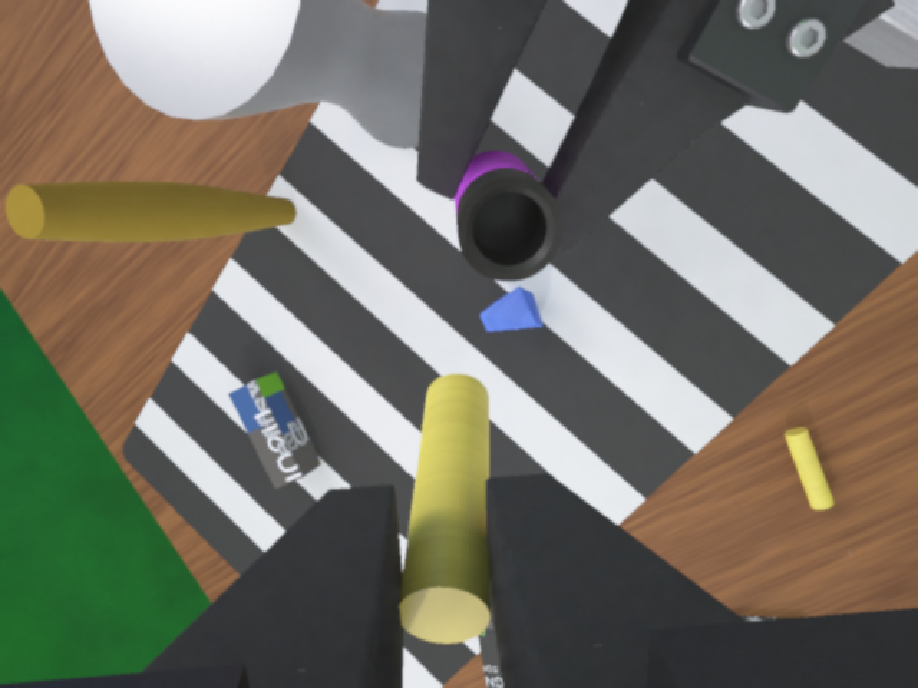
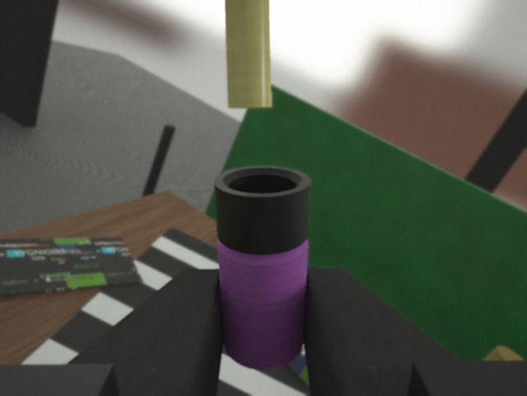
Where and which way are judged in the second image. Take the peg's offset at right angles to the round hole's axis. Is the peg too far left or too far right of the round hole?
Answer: left
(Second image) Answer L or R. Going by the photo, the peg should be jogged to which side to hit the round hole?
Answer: R
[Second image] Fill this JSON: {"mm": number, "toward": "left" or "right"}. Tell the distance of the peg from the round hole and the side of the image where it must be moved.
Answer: {"mm": 2.0, "toward": "right"}
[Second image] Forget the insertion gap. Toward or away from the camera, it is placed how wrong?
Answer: Too far away from the camera
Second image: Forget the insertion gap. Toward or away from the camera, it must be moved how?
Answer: Toward the camera
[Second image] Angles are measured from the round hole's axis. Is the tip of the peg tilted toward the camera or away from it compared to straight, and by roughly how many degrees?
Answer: Toward the camera, 10°
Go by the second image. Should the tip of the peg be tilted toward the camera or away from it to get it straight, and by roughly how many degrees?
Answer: Away from the camera, 10°
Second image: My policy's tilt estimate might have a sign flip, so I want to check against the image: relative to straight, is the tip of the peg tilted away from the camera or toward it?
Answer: The tip is tilted toward the camera.
